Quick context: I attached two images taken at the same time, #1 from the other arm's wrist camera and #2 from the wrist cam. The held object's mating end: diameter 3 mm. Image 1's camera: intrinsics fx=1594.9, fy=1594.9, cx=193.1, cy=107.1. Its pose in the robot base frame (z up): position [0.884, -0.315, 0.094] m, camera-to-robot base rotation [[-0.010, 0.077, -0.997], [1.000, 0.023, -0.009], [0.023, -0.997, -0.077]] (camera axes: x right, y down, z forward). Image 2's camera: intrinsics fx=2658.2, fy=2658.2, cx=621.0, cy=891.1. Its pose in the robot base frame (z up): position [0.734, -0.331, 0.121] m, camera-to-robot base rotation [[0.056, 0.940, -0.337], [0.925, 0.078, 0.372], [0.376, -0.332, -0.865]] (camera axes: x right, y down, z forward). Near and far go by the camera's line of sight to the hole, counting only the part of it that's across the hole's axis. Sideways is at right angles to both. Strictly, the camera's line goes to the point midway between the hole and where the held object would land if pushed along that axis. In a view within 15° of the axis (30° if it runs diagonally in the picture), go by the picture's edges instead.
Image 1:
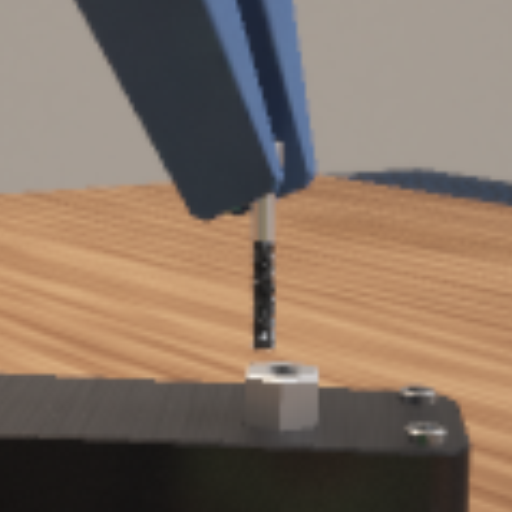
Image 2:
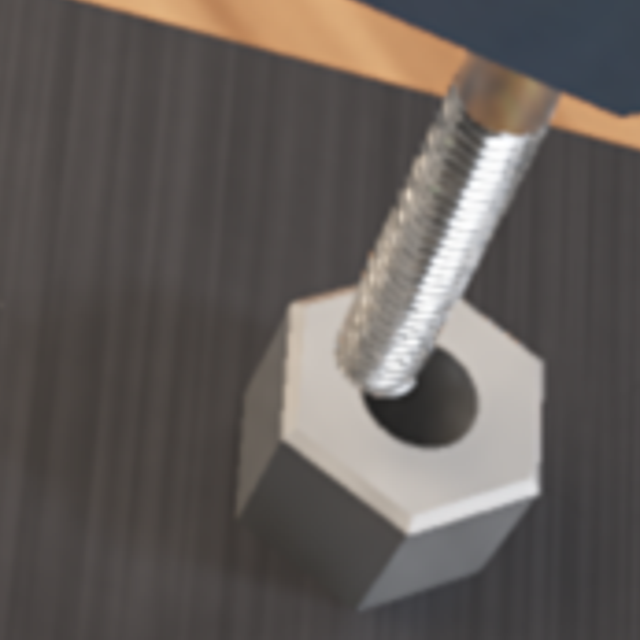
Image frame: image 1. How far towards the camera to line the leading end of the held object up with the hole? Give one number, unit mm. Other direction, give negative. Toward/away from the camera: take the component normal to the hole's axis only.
-0.9
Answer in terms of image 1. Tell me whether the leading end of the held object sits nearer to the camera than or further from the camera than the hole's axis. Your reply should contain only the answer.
Nearer
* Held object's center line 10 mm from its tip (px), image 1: [263, 268]
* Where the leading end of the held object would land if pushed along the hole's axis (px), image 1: [263, 370]
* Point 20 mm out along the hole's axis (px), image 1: [287, 211]
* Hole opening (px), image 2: [419, 392]
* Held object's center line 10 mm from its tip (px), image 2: [466, 172]
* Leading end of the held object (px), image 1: [264, 348]
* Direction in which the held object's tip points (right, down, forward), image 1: [0.01, 1.00, 0.03]
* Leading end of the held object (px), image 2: [375, 358]
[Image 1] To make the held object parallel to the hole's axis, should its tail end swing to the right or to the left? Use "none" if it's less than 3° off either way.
none
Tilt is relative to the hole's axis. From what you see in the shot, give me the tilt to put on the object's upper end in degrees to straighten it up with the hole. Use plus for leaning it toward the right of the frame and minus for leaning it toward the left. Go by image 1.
2°
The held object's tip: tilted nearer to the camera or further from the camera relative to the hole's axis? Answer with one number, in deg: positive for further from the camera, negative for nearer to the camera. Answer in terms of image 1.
-2
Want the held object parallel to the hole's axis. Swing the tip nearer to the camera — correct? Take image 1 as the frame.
No
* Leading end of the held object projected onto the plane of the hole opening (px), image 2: [350, 401]
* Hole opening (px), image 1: [282, 370]
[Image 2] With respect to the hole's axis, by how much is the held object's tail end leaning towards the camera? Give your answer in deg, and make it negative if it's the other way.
-1
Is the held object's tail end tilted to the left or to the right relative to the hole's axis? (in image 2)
Left
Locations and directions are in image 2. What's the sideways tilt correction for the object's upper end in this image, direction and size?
Right, 3°
